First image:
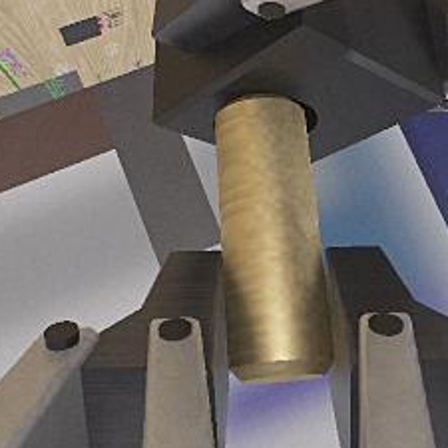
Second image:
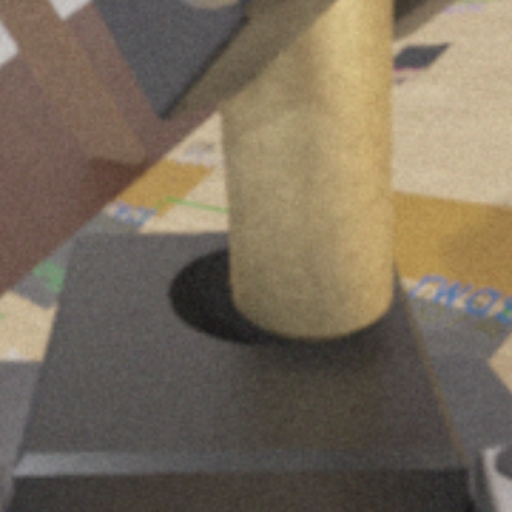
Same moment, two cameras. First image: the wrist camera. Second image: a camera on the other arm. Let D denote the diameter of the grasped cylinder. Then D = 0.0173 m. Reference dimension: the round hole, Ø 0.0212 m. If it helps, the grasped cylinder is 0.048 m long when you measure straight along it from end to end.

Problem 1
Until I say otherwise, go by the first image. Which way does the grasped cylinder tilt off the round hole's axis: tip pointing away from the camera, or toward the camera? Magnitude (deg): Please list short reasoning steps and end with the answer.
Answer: If it were straight, the grasped cylinder would be seen about 61° from end-on
It's seen about 64° from end-on
Its rear end leans 64 - 61 = 3° away from the camera, so its tip points toward the camera
Answer: toward, 3 degrees

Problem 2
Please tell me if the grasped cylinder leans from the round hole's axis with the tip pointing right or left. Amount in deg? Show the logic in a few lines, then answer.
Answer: Tip at (258, 109)
30 mm back along its center line: (272, 265)
If it were straight, that would be at (267, 263)
The difference has a component of 5.7 px right
At about 5.85 px/mm, that's 5.7 / 5.85 = 1.0 mm
Its rear end leans asin(1.0 / 30) = 2° that way, so its tip points left
Answer: left, 2 degrees

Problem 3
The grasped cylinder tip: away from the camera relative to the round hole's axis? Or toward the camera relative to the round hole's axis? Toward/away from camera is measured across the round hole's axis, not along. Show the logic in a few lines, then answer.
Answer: The first image: tip at (258, 109), round hole at (265, 122)
The second image: tip at (312, 305), round hole at (260, 290)
Let g be the gap along the axis, d the offset away from the first image's camera, and s the offset to the right in the first image
s ≈ -1.2 mm
In the first image it looks -2.7 mm out along the axis: 0.89 g + 0.46 d = -2.7
In the second image it looks 5.8 mm across the axis (right is positive): -0.73 d - 0.68 s = 5.8
Solving: g = 0.5 mm, d = -6.8 mm
Answer: toward
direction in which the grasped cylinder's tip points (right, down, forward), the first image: [-0.07, -0.89, 0.46]
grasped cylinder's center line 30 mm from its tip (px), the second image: (302, 45)
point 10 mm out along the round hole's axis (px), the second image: (260, 213)
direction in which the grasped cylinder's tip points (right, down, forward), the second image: [0.08, 0.92, 0.37]
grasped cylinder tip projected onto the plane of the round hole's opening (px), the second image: (312, 309)
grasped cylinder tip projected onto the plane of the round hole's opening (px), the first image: (258, 107)

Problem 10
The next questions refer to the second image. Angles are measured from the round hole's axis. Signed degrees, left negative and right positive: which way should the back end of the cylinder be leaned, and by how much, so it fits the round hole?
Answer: +3°

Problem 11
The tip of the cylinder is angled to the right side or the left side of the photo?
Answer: It is angled to the right side.

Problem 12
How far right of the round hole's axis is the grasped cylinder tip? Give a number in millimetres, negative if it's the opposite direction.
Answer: 5.9
